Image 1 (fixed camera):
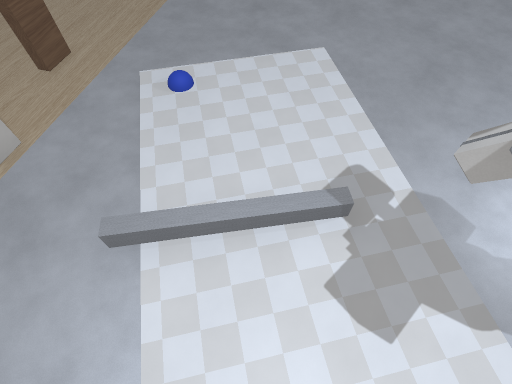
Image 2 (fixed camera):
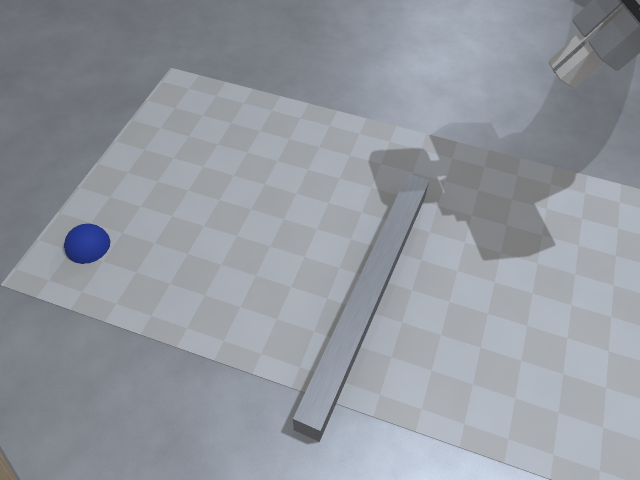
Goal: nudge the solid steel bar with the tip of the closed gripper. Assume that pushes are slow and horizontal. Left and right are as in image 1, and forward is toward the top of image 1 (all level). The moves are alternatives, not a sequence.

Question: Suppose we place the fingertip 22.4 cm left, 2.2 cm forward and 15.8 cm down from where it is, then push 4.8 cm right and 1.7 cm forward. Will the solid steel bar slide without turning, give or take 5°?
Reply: Yes.

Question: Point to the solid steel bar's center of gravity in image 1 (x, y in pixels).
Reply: (230, 216)

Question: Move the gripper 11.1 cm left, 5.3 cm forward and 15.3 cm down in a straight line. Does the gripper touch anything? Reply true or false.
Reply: true

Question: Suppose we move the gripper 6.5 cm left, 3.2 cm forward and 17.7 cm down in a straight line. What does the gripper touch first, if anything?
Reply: The table

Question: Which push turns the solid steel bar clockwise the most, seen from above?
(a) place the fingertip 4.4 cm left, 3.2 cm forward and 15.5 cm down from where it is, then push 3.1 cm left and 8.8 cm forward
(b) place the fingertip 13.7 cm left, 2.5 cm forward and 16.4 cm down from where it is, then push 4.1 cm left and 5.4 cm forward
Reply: (b)

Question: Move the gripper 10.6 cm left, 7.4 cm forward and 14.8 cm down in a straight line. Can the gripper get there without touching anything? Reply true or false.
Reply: false
